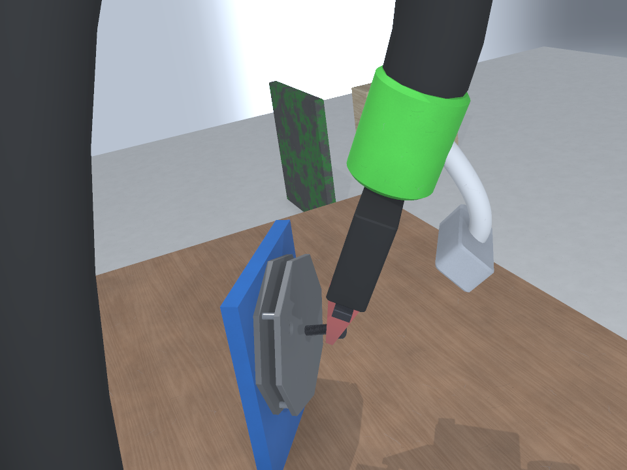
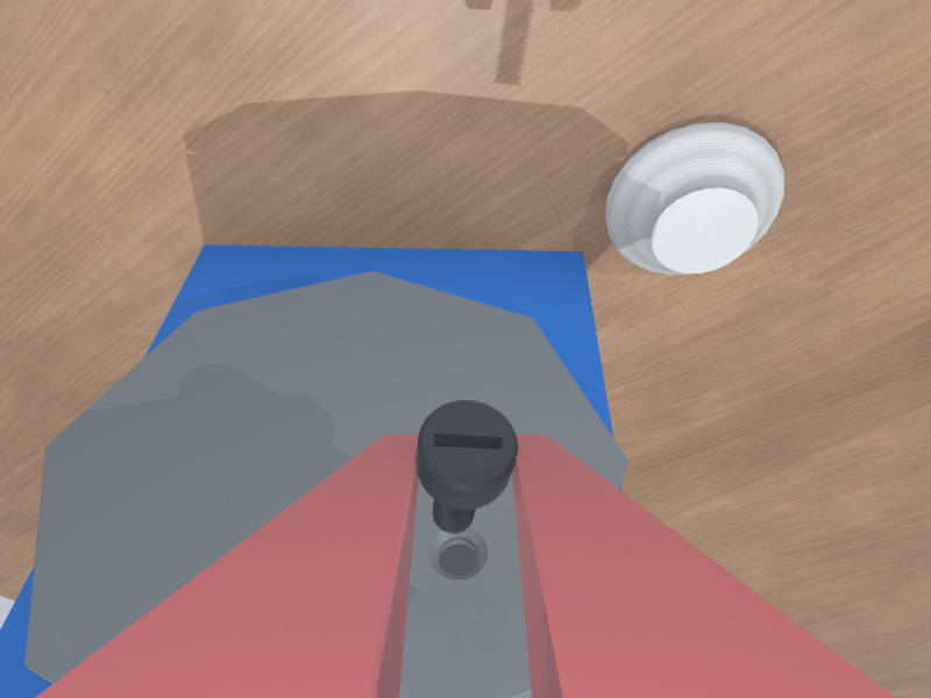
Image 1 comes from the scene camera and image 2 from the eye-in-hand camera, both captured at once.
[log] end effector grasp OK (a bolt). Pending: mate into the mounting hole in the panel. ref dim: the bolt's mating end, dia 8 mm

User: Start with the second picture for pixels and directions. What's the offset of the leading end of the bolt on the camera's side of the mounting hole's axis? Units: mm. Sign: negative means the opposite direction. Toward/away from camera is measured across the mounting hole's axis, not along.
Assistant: -1.6
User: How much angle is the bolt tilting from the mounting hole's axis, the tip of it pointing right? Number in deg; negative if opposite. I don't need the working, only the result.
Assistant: -5
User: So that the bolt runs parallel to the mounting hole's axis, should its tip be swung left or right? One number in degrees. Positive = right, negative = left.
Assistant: 5
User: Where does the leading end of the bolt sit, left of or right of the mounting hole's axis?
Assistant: Left
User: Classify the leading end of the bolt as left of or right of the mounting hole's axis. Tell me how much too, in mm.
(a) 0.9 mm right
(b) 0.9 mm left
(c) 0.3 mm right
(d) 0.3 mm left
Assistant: b
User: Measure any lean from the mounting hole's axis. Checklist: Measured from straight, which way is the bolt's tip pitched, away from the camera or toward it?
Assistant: The tip is pitched 10° away from the camera.
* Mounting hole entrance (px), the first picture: [290, 329]
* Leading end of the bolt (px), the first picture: [306, 330]
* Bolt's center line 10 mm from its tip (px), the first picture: [318, 329]
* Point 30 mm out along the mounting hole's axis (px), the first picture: [329, 330]
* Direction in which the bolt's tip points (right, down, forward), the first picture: [-0.90, 0.12, 0.42]
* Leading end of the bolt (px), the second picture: [452, 513]
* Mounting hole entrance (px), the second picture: [458, 551]
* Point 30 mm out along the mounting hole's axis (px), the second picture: [456, 464]
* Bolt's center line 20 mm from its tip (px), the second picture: [462, 469]
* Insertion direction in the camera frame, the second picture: [0.00, 0.71, 0.71]
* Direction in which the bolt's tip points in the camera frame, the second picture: [-0.09, 0.56, 0.82]
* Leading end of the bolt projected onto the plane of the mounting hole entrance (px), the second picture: [453, 544]
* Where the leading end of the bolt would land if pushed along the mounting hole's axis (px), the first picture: [291, 330]
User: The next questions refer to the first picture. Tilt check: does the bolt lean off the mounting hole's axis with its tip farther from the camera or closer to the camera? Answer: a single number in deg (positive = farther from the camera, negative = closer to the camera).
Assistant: 11
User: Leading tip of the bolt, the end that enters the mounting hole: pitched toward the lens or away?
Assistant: Away
